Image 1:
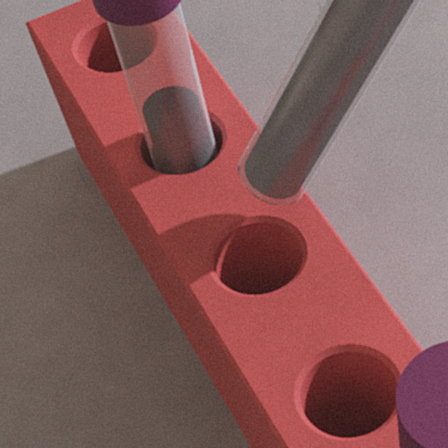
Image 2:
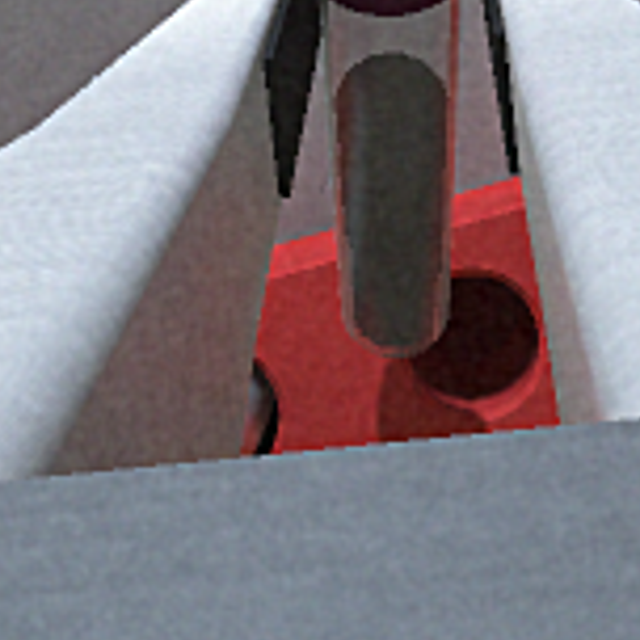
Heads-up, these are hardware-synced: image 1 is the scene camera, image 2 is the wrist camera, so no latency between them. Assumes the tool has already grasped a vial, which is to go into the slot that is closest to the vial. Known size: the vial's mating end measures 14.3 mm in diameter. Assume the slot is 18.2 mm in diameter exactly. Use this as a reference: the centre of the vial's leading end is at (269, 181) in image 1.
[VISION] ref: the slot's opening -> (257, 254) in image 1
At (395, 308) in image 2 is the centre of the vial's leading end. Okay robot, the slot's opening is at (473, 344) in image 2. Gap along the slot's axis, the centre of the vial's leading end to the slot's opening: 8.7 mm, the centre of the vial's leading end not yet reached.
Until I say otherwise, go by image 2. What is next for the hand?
Tilt the vial's tail end 31 degrees down in the image, pivoting on its tip. Move the vial 10.7 mm right and 5.8 mm down in the image. Then guide it straight in.
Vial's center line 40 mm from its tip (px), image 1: (355, 30)
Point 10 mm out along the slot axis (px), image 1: (250, 224)
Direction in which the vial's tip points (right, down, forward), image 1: [-0.46, 0.63, 0.63]
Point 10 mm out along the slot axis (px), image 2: (476, 356)
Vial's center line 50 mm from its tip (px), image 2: (391, 120)
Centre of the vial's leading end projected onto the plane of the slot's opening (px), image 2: (395, 300)
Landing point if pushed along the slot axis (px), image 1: (274, 208)
